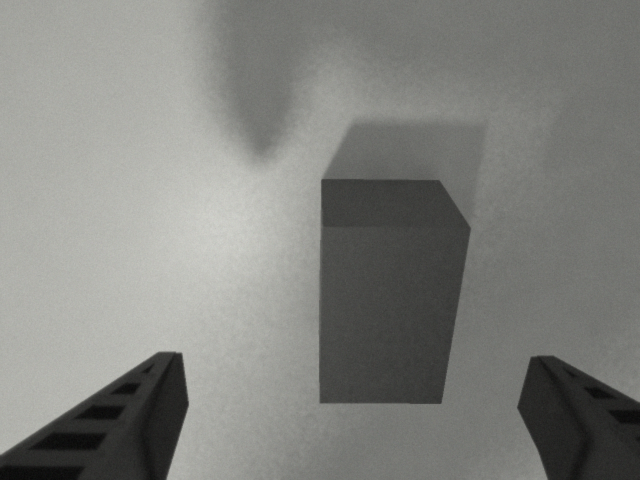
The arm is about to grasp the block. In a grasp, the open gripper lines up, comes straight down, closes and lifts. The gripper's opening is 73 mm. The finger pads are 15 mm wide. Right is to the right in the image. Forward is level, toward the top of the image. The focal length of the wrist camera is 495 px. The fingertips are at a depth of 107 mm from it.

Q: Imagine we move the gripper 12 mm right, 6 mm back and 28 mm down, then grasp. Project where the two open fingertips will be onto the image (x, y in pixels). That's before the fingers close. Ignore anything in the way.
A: [257, 324] and [524, 327]

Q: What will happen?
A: The fingers miss it, and close on air.

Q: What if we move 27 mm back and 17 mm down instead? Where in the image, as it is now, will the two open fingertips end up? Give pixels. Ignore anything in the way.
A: [212, 411] and [481, 413]

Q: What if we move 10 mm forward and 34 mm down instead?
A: [211, 261] and [482, 264]
